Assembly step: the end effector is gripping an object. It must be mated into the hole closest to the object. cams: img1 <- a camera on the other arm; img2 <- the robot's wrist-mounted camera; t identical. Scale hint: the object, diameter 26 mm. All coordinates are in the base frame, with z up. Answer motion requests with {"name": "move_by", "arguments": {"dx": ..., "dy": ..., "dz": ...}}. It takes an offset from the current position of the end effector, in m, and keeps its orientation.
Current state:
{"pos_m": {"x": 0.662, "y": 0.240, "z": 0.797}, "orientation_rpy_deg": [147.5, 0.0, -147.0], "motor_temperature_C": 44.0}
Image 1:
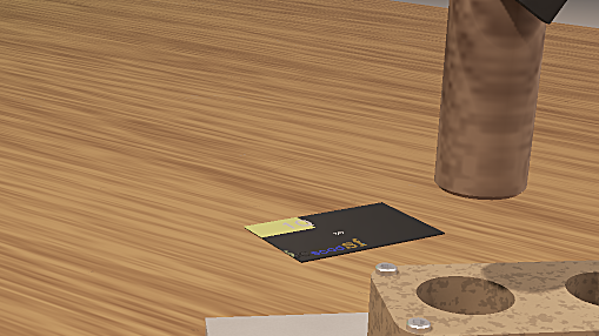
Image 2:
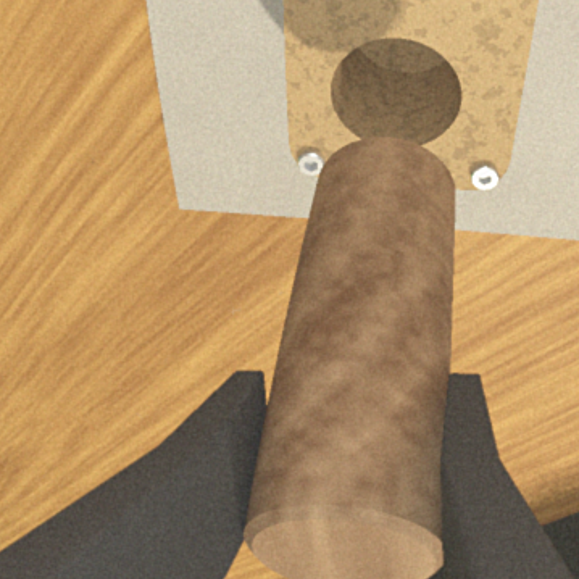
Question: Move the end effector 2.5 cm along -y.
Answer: {"name": "move_by", "arguments": {"dx": 0.000, "dy": -0.025, "dz": 0.000}}
